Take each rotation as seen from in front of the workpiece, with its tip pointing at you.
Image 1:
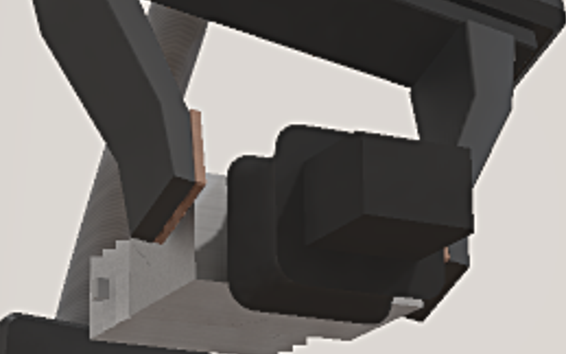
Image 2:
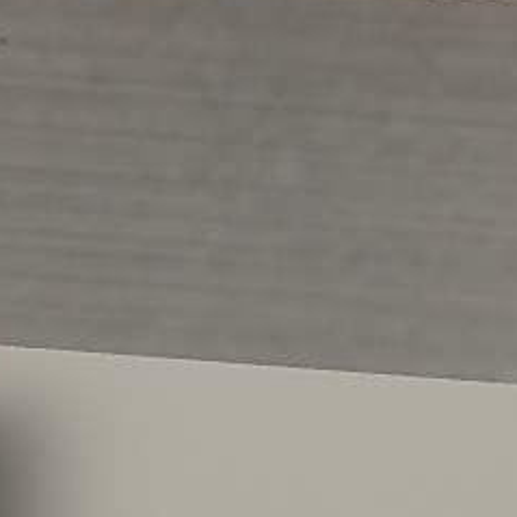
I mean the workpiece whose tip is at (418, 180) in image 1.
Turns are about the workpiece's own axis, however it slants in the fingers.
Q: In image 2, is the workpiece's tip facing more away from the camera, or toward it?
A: Away
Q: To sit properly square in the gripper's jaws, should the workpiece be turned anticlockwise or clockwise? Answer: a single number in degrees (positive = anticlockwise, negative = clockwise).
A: -9
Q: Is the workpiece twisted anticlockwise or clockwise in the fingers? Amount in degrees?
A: 9° anticlockwise
